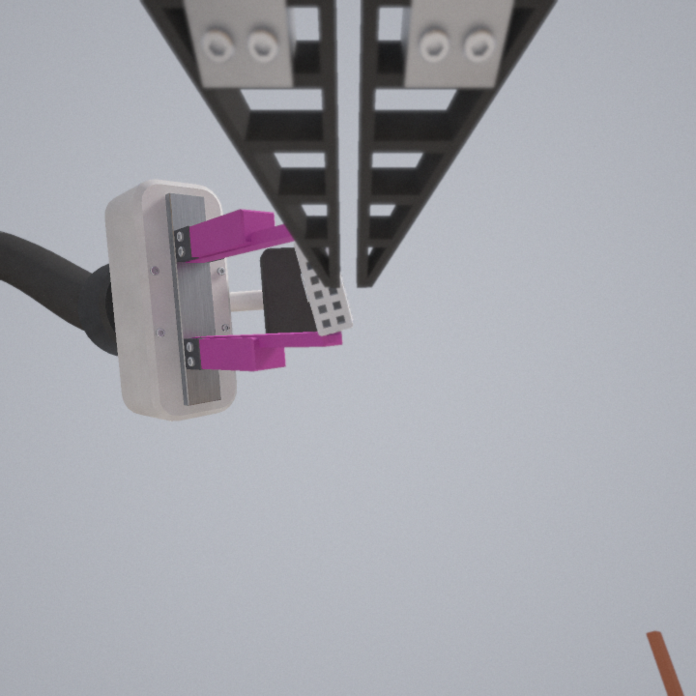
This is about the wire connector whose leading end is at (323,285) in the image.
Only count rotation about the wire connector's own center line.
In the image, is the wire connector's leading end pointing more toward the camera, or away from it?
toward

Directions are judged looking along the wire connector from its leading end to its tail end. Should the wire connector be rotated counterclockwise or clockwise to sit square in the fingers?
clockwise

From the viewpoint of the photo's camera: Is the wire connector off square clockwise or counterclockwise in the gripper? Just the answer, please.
counterclockwise
